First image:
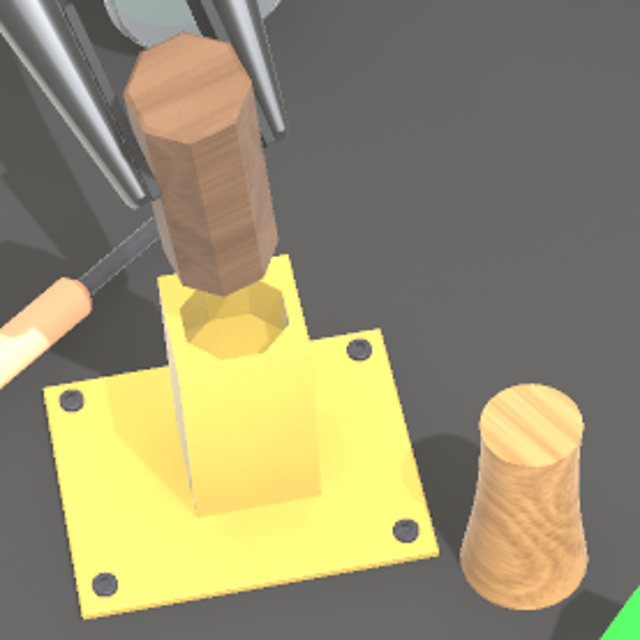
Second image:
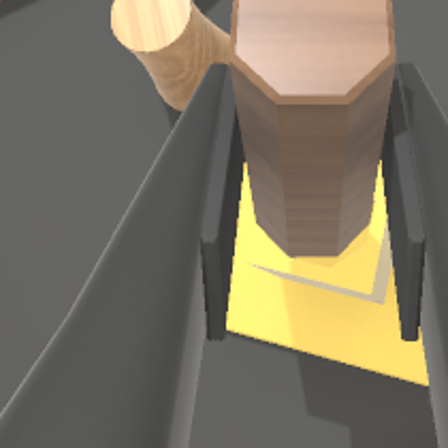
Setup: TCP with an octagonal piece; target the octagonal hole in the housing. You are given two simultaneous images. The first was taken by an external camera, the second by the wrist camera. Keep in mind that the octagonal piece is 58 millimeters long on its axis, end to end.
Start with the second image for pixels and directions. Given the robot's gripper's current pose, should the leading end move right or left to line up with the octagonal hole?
left
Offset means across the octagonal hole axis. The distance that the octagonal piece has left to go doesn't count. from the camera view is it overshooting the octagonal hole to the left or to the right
to the right
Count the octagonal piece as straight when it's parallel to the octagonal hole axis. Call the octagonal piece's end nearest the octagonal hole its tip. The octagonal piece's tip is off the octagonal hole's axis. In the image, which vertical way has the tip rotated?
Down
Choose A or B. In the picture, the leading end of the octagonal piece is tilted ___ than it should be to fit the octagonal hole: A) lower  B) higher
A
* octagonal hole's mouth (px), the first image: [234, 316]
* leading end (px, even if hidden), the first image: [221, 247]
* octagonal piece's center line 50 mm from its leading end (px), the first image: [192, 110]
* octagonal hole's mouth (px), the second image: [321, 210]
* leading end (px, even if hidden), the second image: [312, 202]
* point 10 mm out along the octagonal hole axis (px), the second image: [314, 202]
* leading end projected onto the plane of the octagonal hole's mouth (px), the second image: [325, 216]
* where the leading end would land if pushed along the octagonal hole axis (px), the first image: [227, 313]
